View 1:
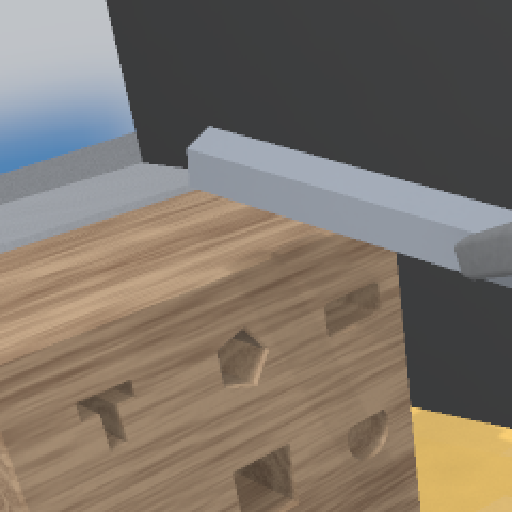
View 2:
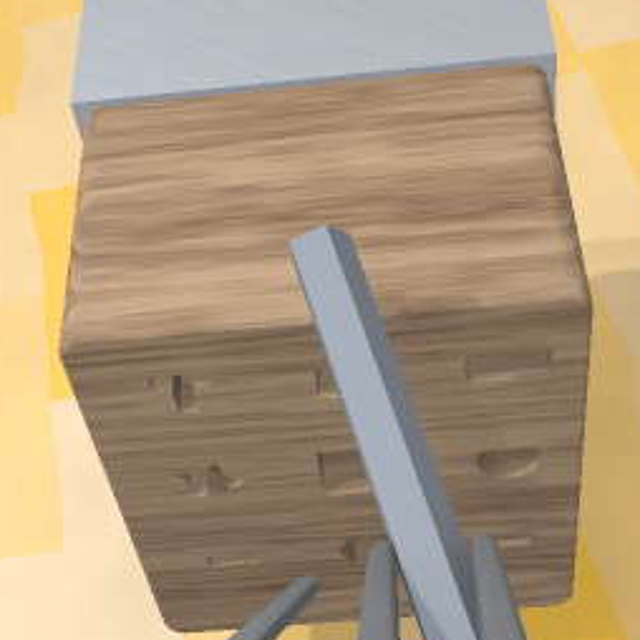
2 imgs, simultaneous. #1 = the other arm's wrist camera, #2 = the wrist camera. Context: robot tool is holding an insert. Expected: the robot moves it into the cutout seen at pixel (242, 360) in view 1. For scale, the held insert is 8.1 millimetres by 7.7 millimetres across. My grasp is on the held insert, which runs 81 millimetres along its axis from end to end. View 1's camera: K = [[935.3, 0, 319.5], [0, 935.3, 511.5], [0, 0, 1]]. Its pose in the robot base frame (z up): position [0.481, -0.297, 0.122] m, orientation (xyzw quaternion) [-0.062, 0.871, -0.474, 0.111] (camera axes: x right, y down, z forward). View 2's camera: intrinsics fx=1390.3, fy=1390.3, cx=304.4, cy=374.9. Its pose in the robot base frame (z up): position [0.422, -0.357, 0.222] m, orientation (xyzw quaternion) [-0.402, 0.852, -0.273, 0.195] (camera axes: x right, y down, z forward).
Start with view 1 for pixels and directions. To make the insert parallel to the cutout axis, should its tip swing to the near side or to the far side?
Far side
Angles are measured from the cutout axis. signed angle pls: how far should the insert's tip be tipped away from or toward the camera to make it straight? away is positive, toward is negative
+19°
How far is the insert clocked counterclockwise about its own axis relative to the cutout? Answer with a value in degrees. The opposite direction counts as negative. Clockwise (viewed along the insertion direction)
0
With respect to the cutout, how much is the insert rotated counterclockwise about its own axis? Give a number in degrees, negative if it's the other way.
0
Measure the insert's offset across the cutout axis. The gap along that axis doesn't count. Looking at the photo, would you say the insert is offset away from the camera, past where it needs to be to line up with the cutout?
No
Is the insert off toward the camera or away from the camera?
toward the camera
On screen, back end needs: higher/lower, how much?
Higher, 5°
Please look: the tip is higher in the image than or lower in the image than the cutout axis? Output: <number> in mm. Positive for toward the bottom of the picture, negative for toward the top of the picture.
-25.6
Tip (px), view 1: (204, 160)
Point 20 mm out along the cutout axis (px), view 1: (330, 391)
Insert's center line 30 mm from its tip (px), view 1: (399, 218)
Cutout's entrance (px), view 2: (344, 380)
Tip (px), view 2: (317, 244)
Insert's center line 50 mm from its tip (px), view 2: (449, 615)
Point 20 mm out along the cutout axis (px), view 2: (350, 497)
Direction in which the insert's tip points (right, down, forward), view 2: [-0.28, -0.85, 0.44]
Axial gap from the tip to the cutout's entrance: 1.4 mm
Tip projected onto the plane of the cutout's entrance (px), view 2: (317, 236)
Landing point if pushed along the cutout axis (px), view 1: (198, 159)
